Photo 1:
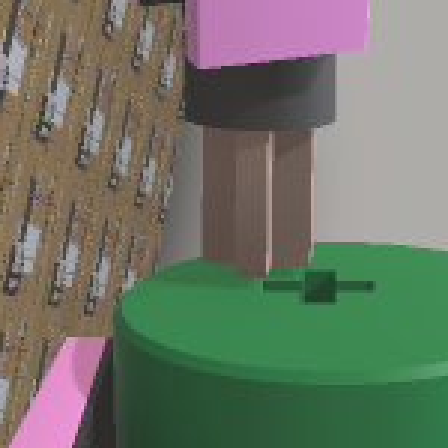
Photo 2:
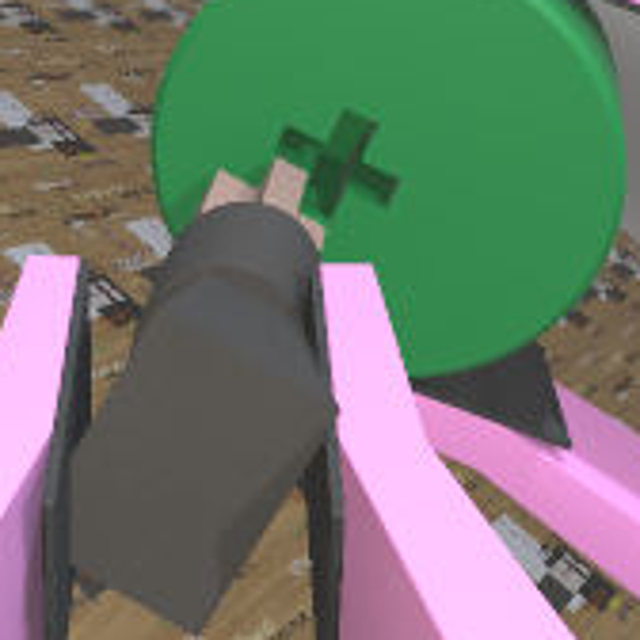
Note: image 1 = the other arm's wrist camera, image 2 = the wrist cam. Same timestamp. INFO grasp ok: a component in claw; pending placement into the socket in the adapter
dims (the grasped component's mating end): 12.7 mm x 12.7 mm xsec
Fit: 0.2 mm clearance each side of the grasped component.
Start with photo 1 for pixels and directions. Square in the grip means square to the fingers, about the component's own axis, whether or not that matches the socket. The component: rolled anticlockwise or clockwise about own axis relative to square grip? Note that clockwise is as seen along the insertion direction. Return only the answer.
clockwise
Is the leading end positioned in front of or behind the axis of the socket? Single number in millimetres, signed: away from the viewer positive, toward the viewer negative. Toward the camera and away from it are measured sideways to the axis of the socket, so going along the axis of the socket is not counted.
+4.9
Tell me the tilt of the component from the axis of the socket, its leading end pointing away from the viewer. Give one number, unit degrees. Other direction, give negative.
+1.3
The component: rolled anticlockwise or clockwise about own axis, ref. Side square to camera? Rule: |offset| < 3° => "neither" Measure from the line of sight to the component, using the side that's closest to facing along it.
clockwise
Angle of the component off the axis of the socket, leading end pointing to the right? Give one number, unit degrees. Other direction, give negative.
-1.2
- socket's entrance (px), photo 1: (318, 285)
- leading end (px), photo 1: (257, 261)
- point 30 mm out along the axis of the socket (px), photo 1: (317, 26)
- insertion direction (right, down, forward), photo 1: [0.00, 0.99, 0.15]
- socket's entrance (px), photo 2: (335, 167)
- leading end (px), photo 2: (264, 211)
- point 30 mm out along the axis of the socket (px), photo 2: (293, 300)
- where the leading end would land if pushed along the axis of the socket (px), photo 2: (267, 204)
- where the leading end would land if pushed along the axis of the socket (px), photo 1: (257, 274)
